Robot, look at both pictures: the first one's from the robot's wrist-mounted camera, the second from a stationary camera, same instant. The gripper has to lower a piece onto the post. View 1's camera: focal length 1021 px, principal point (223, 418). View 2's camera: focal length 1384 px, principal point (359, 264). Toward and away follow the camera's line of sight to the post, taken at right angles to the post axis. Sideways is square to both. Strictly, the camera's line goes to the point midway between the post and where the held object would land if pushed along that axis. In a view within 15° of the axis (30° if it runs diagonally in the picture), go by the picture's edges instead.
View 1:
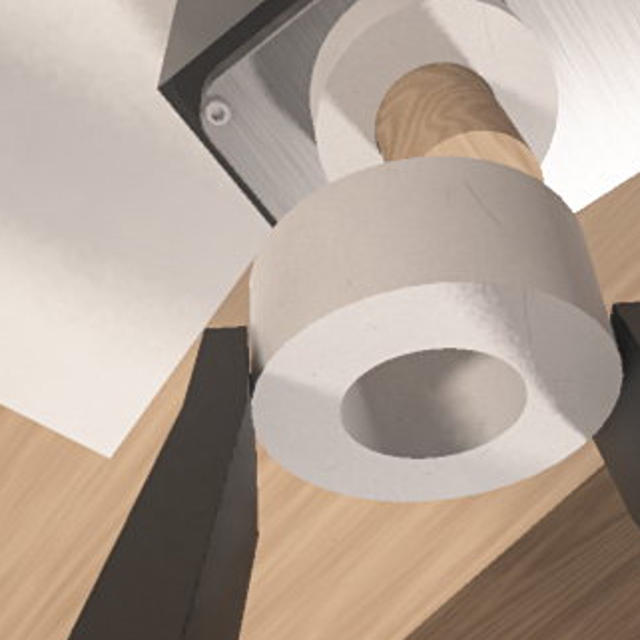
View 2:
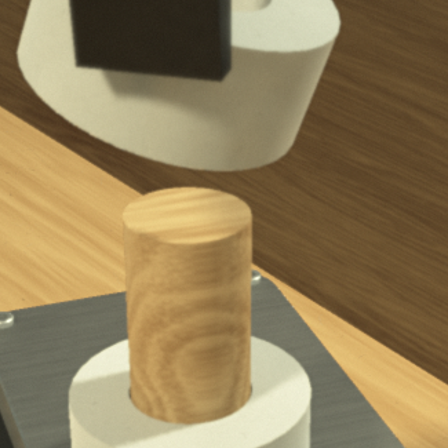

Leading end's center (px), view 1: (414, 285)
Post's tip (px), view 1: (472, 200)
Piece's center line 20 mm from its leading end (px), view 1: (431, 398)
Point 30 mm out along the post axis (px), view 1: (513, 284)
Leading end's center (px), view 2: (159, 90)
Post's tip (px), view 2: (187, 214)
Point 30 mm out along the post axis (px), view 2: (184, 56)
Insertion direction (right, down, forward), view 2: [-0.04, 0.88, 0.47]
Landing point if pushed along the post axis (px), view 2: (164, 247)
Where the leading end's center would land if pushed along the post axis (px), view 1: (389, 205)

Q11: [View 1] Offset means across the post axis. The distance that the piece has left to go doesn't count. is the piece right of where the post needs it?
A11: no

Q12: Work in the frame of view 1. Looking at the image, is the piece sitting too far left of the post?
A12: Yes

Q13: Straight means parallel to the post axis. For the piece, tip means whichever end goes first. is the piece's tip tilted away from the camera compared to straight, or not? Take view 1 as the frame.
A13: no

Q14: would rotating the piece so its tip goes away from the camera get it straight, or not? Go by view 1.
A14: yes

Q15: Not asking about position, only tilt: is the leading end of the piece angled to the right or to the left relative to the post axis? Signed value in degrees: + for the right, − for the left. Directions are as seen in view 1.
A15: 8

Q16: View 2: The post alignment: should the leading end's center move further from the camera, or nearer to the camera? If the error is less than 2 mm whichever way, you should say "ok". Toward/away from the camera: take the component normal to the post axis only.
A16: Further

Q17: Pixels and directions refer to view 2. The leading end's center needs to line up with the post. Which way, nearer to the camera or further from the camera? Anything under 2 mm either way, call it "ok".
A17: Further
